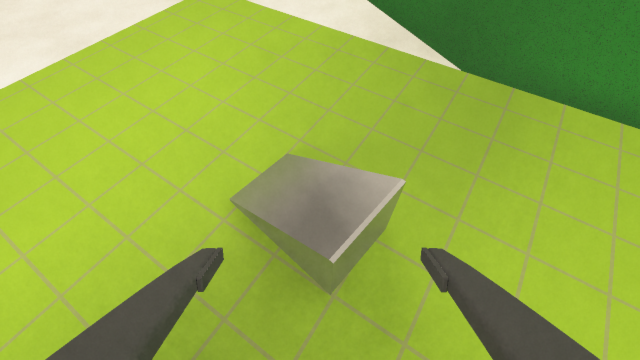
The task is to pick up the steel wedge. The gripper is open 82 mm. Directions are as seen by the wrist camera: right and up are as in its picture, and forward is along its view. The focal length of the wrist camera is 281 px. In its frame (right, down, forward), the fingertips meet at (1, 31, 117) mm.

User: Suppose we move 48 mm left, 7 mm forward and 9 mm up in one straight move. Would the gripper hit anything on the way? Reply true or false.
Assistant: true
